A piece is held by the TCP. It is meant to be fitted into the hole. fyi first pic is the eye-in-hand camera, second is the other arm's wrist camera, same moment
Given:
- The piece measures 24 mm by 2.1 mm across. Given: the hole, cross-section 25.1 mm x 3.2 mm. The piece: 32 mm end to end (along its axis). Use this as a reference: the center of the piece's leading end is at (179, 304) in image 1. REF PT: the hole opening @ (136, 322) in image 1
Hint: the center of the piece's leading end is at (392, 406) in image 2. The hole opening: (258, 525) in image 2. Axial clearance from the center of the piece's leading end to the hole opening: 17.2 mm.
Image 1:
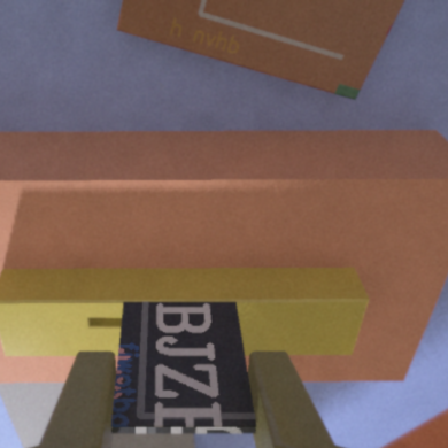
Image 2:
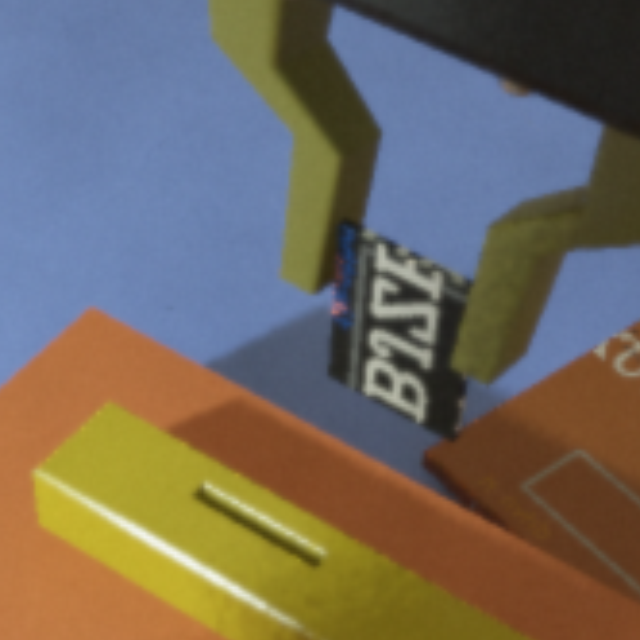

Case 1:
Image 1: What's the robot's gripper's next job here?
Shift the piece 10 mm left and 21 mm away from the camera. Then slide it straight in.
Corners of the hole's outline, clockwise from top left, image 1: (88, 318), (183, 317), (183, 326), (89, 327)
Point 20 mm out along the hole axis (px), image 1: (132, 380)
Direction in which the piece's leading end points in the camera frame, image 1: [0.00, -0.62, 0.79]
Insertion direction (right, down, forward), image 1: [0.00, -0.62, 0.79]
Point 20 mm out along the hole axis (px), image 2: (261, 442)
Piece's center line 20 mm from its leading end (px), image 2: (403, 314)
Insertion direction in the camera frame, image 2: [0.00, 0.59, 0.80]
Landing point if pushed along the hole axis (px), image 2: (384, 477)
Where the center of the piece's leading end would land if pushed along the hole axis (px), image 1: (178, 257)
